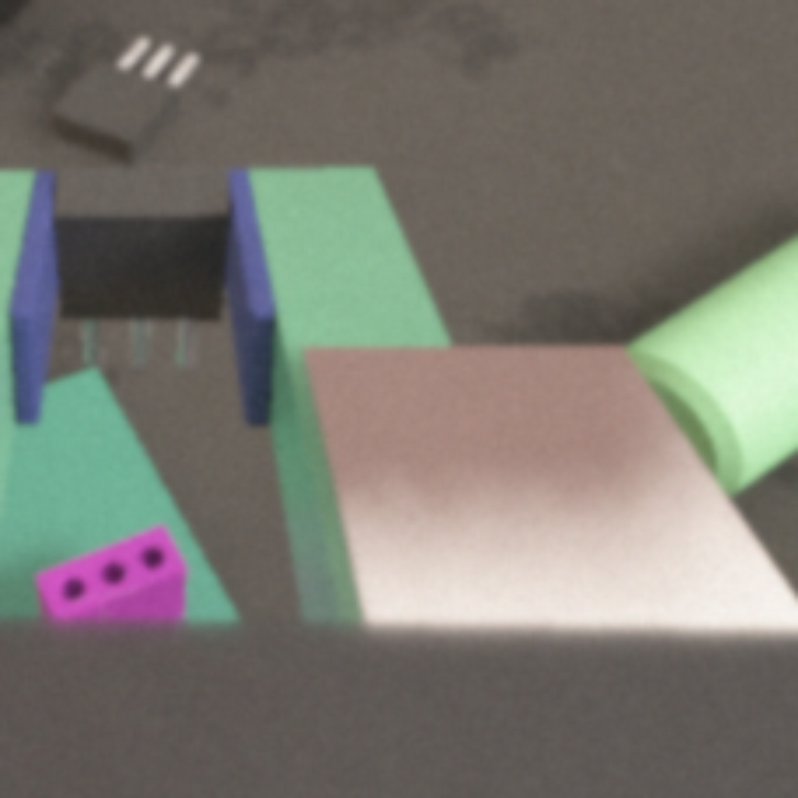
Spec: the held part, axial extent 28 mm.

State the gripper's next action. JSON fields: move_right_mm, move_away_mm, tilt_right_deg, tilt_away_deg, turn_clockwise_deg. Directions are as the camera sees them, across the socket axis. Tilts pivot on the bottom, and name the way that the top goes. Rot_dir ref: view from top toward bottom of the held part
{"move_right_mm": -3.7, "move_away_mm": -12.2, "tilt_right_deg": 0, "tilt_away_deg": 4, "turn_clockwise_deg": -25}
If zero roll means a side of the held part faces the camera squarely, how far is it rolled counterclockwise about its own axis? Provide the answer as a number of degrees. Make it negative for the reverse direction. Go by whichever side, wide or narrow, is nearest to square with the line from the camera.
1
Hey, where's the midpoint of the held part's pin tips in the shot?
(139, 359)
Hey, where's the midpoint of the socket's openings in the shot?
(111, 572)
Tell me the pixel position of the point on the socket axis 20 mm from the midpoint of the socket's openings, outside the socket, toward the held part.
(108, 477)
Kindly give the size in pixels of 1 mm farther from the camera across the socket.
7.6
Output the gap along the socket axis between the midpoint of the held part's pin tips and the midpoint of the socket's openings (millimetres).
24.6 mm
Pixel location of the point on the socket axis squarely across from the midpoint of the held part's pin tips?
(107, 453)
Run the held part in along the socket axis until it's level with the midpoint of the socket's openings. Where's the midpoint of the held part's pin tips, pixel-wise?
(140, 483)
